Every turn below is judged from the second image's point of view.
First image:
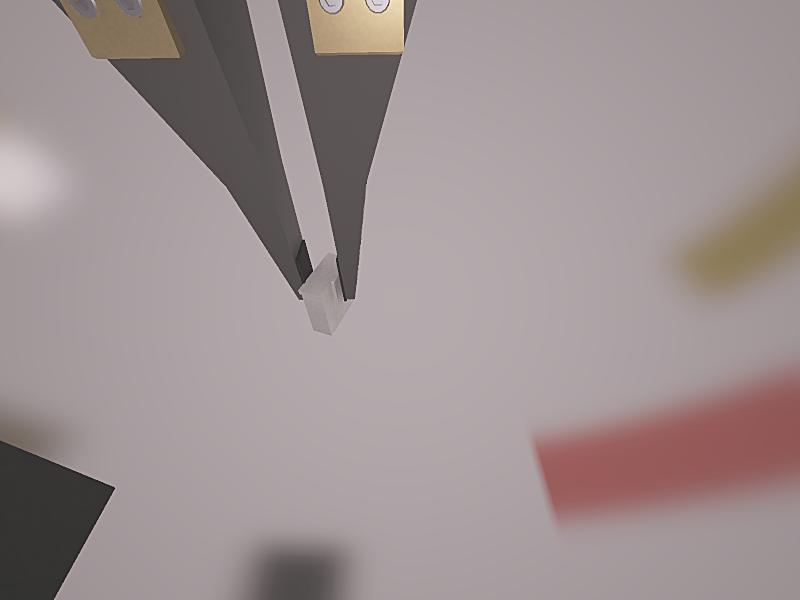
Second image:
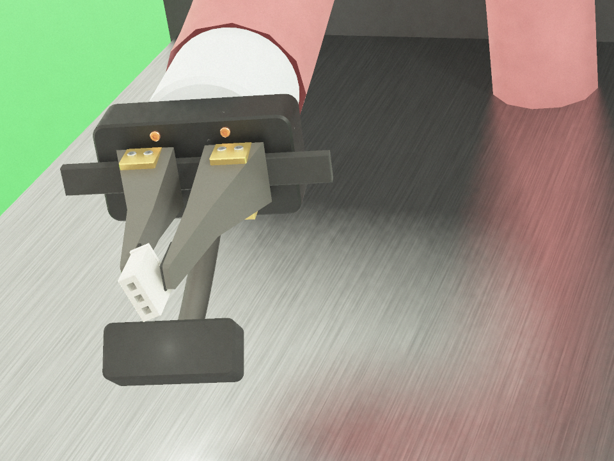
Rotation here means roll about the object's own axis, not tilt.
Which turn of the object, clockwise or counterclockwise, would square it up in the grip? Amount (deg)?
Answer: clockwise, 20.5 deg

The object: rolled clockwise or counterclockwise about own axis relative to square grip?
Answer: counterclockwise

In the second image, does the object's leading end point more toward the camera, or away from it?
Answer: toward
